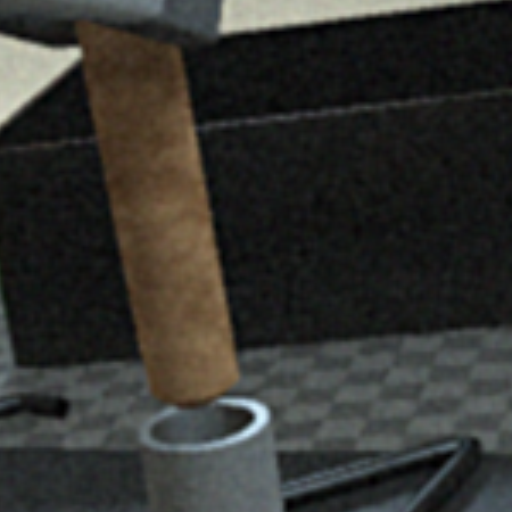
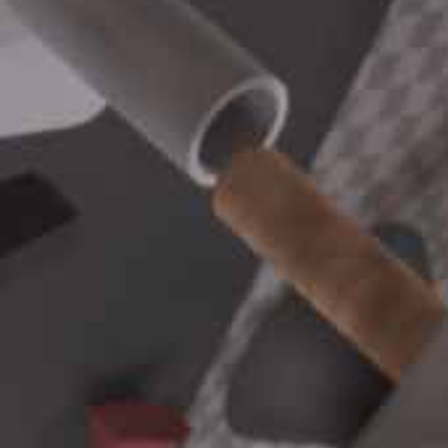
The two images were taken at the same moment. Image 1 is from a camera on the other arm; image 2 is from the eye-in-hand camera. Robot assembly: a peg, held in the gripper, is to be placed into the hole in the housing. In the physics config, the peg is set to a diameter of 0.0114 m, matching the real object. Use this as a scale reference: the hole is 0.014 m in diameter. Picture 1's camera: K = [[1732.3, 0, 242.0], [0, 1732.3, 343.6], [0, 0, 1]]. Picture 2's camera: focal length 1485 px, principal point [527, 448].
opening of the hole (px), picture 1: [203, 424]
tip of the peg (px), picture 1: [196, 396]
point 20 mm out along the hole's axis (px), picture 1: [178, 278]
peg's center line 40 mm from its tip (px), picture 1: [137, 89]
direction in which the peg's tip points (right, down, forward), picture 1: [0.16, 0.92, 0.37]
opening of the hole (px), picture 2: [238, 132]
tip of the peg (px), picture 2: [238, 174]
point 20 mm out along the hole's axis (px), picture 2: [343, 222]
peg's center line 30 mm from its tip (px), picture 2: [395, 318]
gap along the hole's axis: 6 mm
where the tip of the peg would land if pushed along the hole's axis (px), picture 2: [207, 147]
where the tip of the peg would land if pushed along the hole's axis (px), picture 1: [203, 439]
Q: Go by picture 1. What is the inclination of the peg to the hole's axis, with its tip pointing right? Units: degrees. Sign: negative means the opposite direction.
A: 1
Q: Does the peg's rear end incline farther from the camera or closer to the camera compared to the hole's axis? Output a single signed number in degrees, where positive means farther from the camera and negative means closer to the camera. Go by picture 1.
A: -3
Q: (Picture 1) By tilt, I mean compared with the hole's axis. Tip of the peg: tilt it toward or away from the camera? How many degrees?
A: Toward, 3°
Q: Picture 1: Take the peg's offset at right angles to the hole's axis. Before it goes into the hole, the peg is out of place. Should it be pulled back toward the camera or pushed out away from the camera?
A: Pushed out
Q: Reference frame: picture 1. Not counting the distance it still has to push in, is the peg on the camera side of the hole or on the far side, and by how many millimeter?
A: On the camera side, 5 mm.
